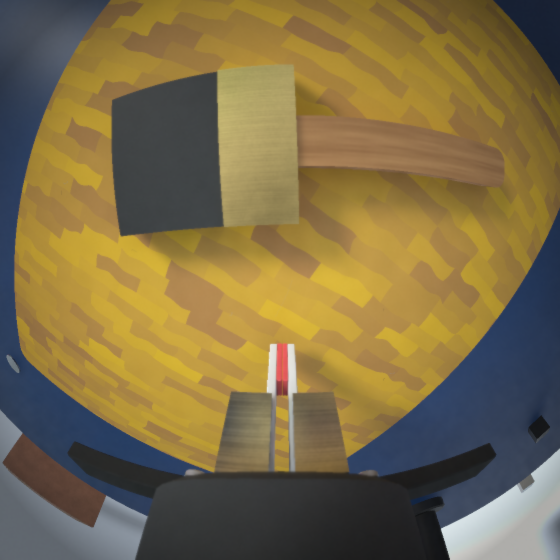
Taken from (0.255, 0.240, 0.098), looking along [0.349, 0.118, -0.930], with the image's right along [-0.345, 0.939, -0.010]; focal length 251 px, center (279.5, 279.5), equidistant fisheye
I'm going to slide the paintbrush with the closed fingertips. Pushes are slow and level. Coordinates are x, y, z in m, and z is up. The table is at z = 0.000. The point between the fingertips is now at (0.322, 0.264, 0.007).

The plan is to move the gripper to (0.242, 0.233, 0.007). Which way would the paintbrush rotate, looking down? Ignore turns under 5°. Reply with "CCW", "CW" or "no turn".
no turn

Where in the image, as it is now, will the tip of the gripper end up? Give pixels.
(278, 145)

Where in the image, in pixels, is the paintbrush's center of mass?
(275, 143)

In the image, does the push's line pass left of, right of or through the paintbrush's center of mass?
Through it

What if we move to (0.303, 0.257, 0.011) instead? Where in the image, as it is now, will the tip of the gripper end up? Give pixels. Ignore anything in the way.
(283, 317)

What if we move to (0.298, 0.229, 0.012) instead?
(216, 285)

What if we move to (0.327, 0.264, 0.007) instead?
(278, 358)

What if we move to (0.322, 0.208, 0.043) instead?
(125, 361)

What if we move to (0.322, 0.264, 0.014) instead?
(282, 361)
